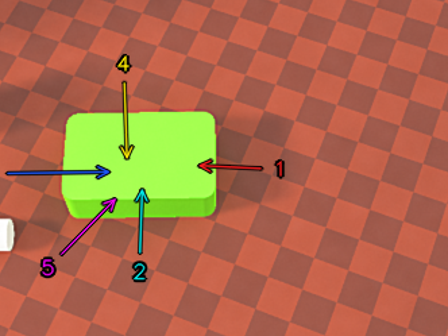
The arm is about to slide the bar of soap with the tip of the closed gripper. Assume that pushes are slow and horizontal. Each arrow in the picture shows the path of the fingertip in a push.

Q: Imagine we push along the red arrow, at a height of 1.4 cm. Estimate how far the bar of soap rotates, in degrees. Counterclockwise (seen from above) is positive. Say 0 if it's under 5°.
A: 0
